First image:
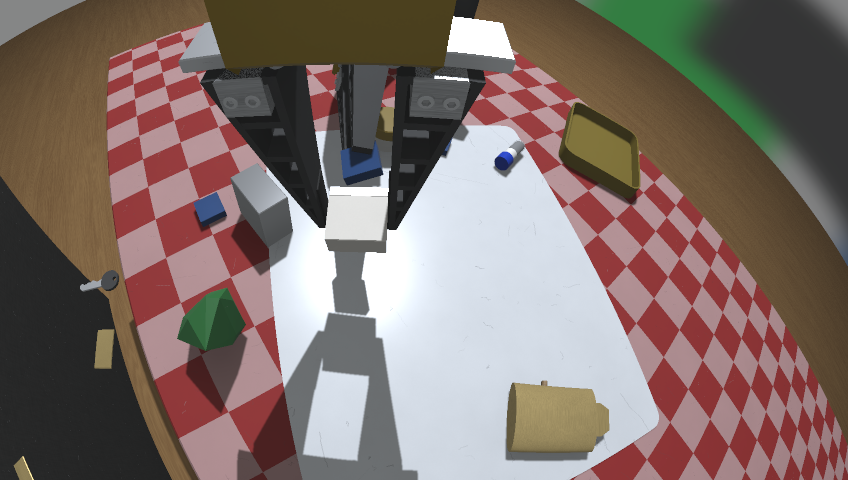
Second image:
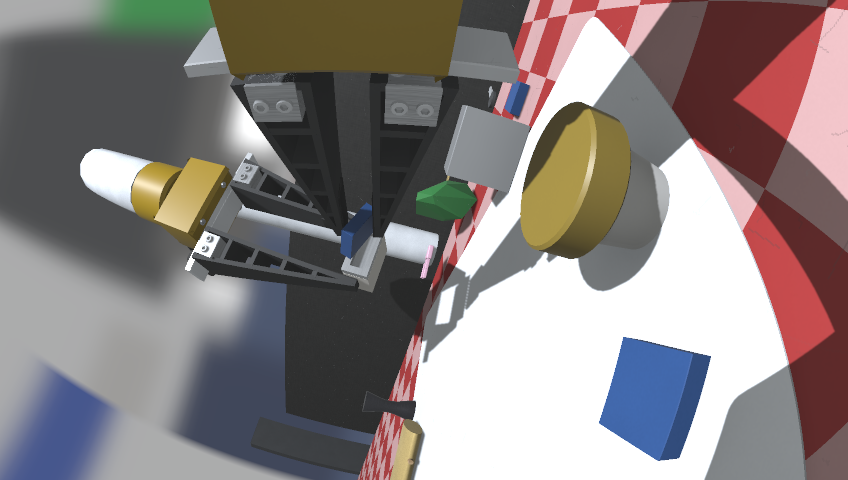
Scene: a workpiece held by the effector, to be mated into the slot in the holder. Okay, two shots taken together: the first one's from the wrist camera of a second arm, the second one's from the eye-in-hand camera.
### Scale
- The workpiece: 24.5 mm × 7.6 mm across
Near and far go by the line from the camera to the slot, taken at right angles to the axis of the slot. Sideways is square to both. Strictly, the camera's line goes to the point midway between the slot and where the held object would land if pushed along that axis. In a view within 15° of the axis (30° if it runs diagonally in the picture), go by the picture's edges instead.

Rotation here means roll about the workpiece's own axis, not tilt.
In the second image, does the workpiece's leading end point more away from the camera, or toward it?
away
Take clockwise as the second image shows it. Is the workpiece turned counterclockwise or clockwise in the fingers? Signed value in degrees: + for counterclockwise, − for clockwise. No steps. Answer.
-30
